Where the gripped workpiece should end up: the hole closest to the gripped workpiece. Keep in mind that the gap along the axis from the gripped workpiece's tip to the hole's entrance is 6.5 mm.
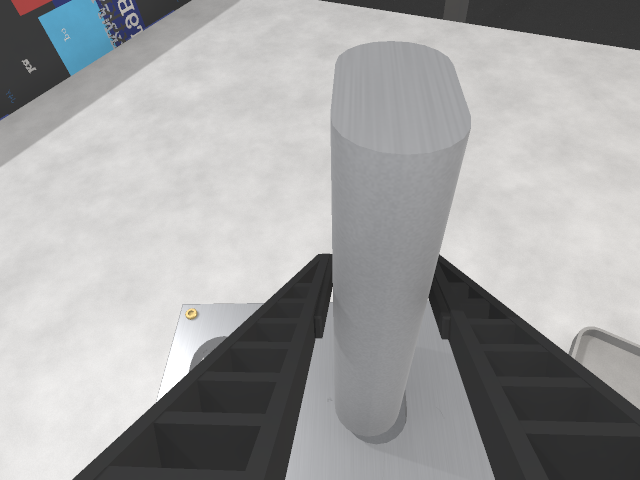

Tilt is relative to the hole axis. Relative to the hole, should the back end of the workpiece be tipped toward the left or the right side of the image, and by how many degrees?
Toward the left side, 2 degrees

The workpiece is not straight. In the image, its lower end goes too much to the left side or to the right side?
left

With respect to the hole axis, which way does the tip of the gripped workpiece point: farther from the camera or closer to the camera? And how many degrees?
Closer, 5°

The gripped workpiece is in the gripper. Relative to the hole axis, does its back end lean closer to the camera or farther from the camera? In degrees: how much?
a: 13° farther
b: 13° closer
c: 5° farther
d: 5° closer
c

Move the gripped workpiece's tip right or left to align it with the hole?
Right

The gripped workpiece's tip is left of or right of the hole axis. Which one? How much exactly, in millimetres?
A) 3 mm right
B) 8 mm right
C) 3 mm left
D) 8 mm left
C

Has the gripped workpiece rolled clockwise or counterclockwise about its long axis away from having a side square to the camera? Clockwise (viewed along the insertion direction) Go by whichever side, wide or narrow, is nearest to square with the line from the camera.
Counterclockwise

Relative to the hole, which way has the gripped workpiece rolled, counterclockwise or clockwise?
Clockwise

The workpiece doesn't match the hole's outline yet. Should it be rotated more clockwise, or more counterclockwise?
It should be rotated more counterclockwise.

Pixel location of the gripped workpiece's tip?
(366, 378)

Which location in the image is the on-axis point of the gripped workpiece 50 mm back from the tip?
(375, 293)

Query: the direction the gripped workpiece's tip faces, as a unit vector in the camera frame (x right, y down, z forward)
[0.01, 0.69, 0.72]

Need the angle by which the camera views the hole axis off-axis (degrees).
21°

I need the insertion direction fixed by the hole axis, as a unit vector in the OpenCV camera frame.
[0.06, 0.63, 0.78]

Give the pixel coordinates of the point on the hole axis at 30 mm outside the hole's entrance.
(375, 349)

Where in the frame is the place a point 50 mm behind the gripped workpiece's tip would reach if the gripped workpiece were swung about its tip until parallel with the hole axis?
(367, 305)

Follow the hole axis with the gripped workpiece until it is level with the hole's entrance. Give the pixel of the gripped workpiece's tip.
(366, 384)
